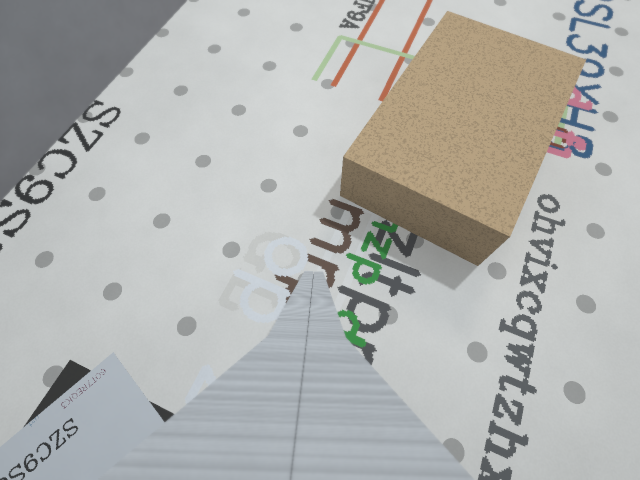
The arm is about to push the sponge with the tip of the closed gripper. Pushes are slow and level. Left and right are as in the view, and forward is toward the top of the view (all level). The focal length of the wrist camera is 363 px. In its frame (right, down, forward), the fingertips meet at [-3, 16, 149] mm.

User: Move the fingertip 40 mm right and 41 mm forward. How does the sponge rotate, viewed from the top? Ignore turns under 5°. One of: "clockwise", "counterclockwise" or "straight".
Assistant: straight

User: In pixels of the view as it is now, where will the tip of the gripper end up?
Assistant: [402, 193]
